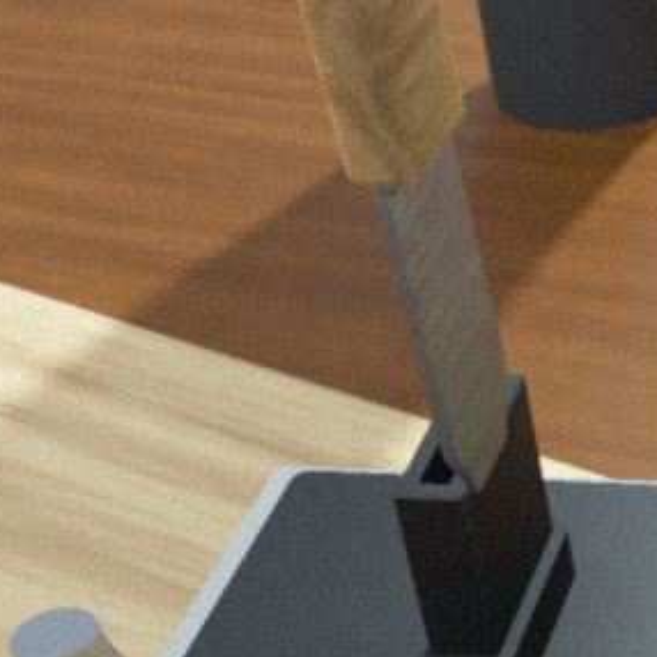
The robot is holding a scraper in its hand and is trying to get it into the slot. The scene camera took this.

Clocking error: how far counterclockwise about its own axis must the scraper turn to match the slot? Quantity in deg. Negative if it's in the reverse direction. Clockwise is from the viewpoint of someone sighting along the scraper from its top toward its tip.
0

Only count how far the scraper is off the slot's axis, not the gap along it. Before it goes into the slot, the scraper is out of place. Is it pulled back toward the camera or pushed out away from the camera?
Pulled back

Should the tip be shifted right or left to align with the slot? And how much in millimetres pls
2.9 mm left

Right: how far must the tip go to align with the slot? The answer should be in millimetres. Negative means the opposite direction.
-2.9

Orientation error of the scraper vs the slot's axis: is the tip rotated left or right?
Right

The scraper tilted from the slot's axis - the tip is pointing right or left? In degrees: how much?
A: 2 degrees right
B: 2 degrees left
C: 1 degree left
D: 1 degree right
A
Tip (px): [490, 464]
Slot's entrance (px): [460, 432]
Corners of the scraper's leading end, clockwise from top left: [500, 437], [507, 436], [480, 492], [473, 492]
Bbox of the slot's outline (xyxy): [417, 382, 500, 484]
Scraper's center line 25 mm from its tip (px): [445, 288]
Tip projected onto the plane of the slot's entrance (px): [496, 491]
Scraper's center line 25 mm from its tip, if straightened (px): [454, 288]
